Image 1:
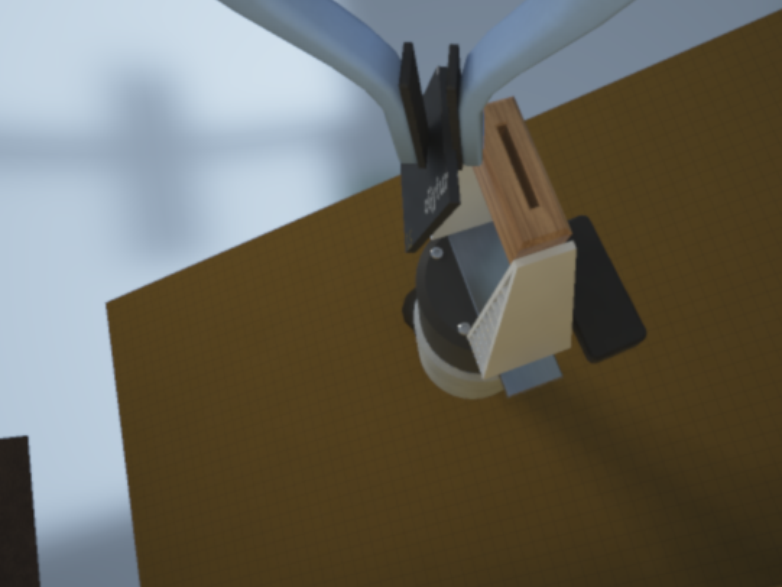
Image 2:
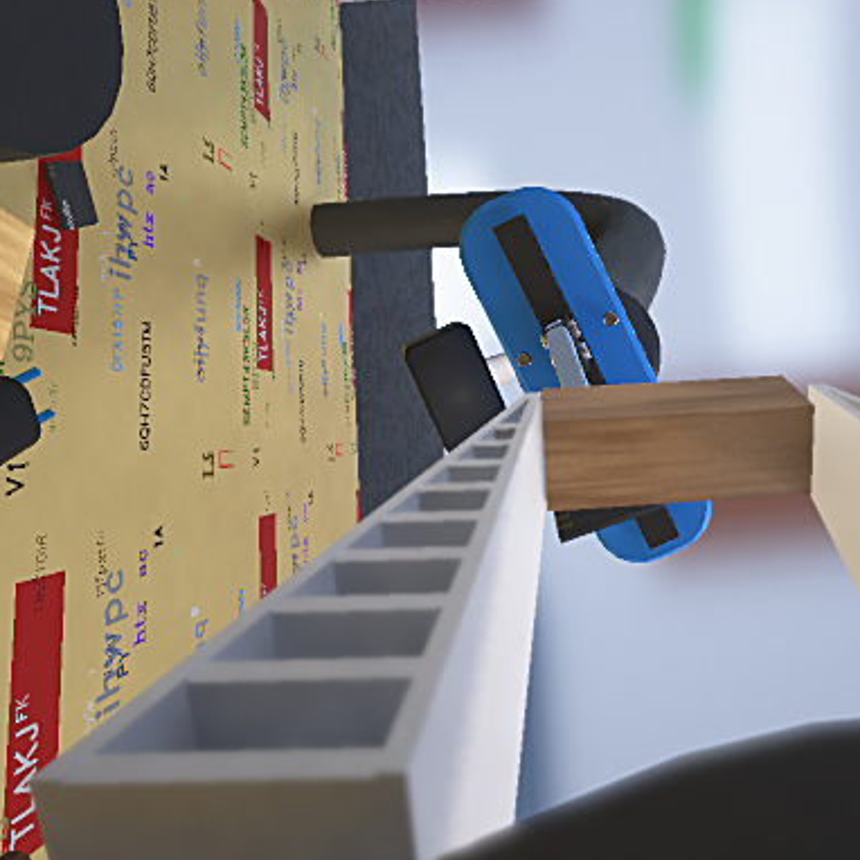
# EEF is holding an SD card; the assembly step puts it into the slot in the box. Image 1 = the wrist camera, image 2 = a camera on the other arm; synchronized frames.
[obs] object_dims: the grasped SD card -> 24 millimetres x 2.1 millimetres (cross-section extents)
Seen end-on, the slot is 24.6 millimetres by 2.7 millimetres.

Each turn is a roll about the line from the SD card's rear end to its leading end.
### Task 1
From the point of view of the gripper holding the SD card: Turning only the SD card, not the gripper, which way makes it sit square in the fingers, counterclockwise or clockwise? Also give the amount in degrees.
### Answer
9° clockwise

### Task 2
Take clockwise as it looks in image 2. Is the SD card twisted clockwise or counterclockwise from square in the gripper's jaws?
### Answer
Clockwise
